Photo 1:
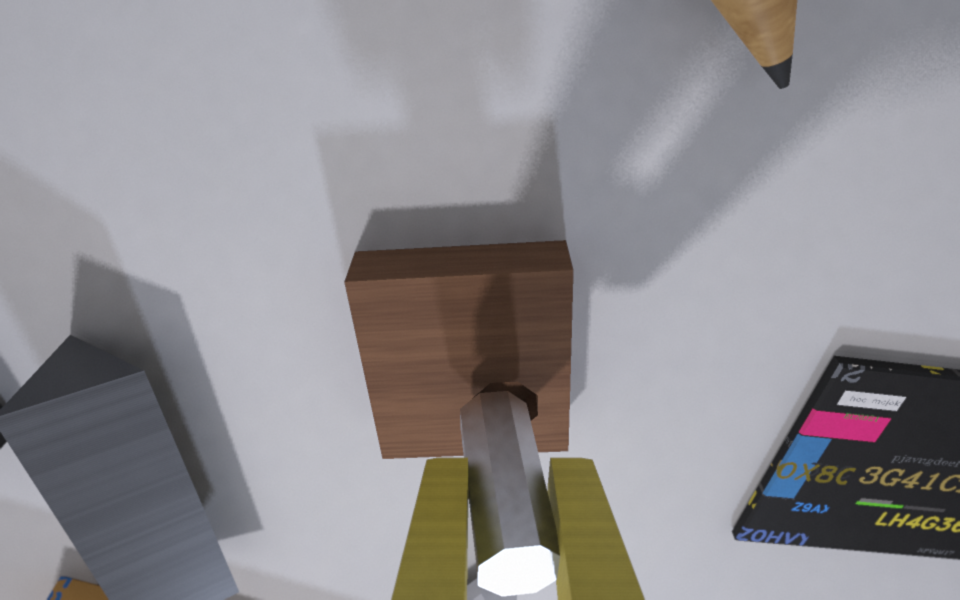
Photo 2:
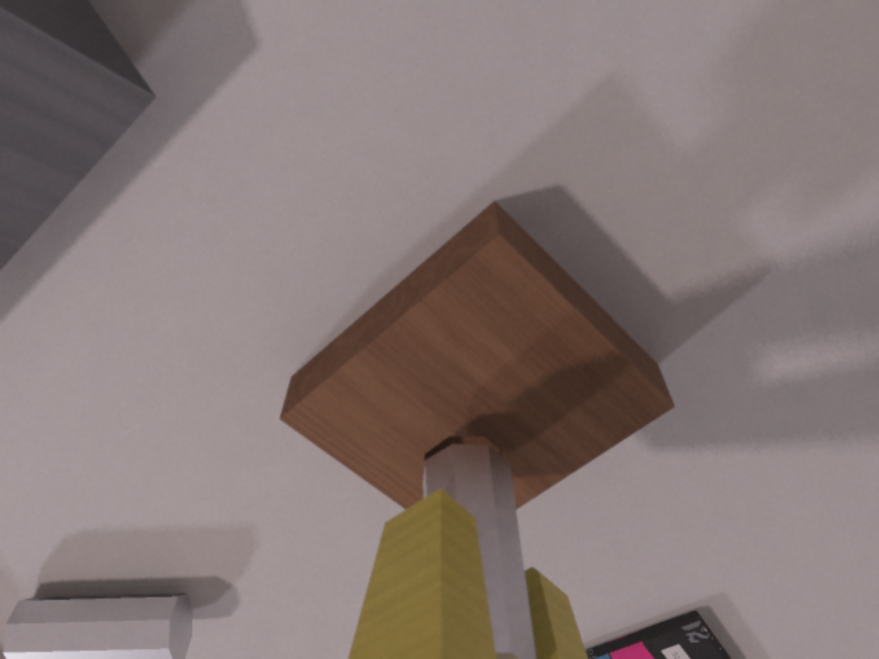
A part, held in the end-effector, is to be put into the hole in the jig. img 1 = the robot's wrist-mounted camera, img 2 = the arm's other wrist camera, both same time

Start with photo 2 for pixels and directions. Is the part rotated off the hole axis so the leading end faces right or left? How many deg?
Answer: left, 2°
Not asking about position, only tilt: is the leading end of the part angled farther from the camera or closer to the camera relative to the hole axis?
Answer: closer
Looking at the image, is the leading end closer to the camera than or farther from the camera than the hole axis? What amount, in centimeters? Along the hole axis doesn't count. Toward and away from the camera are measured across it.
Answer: closer, 0.32 cm
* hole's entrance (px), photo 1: (505, 406)
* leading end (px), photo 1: (493, 415)
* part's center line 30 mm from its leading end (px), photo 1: (520, 571)
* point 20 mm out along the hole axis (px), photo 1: (509, 492)
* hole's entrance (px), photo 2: (465, 467)
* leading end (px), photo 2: (466, 472)
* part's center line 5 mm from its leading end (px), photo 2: (468, 500)
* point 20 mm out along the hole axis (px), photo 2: (468, 575)
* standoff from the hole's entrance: 0.45 cm
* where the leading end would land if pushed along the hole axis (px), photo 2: (465, 451)
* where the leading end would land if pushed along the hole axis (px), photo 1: (492, 398)
